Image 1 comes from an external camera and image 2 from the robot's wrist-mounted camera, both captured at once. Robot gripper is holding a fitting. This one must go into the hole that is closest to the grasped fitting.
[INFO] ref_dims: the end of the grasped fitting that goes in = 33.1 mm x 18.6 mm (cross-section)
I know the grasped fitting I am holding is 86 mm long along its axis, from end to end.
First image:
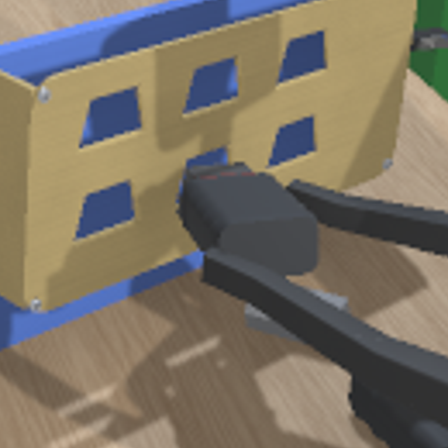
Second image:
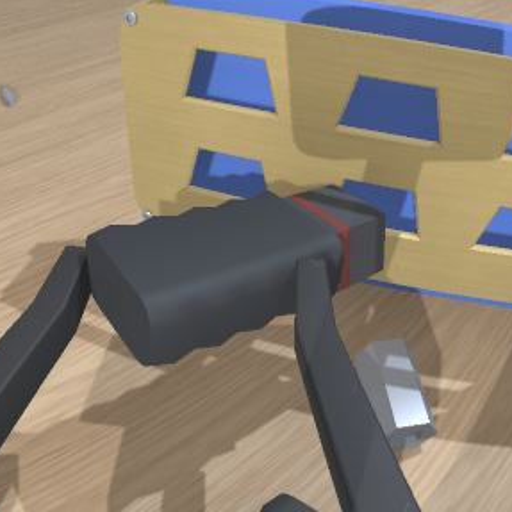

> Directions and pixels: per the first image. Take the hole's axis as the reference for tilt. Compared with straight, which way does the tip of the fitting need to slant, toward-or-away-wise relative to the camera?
Toward the camera
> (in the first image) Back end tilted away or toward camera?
toward
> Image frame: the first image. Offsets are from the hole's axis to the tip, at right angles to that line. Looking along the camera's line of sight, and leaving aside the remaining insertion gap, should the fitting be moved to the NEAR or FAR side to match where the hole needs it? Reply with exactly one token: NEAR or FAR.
FAR
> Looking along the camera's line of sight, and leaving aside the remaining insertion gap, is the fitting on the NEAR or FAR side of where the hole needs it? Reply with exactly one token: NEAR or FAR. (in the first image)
NEAR
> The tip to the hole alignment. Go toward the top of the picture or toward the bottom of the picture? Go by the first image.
up
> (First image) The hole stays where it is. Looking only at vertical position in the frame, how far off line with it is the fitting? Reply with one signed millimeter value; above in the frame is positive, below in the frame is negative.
-3 mm
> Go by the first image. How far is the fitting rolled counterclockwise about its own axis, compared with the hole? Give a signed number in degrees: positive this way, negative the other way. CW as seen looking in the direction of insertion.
1
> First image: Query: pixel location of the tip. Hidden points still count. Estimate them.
(215, 186)
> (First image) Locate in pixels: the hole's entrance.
(207, 174)
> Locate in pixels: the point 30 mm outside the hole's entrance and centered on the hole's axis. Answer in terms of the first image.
(262, 201)
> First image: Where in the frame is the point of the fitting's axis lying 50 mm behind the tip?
(245, 220)
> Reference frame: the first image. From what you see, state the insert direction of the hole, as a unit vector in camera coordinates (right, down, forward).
[-0.67, -0.35, 0.65]
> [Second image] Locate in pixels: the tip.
(354, 222)
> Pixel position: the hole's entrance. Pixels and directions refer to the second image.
(375, 209)
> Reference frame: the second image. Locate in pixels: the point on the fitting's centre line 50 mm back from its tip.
(233, 263)
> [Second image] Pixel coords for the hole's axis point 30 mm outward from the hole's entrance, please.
(361, 267)
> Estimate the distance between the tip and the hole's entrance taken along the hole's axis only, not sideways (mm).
10 mm
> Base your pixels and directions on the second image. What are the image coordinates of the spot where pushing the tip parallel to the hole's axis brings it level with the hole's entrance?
(359, 205)
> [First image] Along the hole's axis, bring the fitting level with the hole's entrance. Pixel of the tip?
(197, 177)
